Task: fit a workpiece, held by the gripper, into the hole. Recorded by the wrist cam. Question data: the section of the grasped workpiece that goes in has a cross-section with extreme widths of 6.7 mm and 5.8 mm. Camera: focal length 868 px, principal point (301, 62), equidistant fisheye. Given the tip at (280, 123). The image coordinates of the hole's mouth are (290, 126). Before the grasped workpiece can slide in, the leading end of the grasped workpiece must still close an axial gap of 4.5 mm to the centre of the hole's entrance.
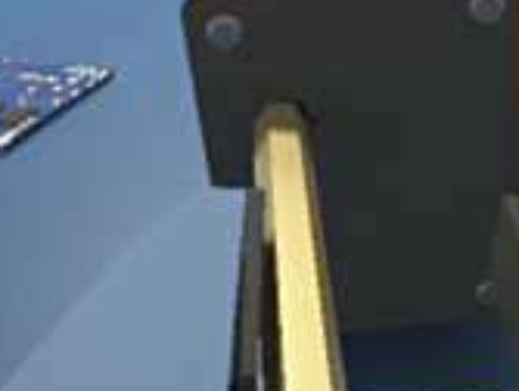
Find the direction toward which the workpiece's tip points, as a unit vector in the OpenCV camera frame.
[-0.06, -0.38, 0.92]

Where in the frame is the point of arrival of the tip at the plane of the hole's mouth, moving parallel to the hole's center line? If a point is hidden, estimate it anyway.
(281, 108)

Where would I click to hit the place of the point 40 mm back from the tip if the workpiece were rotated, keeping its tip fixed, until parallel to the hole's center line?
(266, 328)

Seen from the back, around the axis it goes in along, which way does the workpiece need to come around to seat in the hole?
Counterclockwise

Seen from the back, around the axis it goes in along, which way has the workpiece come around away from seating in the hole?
Clockwise

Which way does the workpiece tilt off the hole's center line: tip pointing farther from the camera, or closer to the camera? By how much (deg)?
farther, 1.0°

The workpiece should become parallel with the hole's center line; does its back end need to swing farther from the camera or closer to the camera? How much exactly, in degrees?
farther, 1.0°

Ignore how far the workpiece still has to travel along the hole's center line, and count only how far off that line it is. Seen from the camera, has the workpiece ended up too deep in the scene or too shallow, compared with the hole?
Too shallow

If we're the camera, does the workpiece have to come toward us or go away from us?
away from us

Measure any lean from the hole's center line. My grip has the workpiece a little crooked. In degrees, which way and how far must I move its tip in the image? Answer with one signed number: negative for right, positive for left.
-3.9°
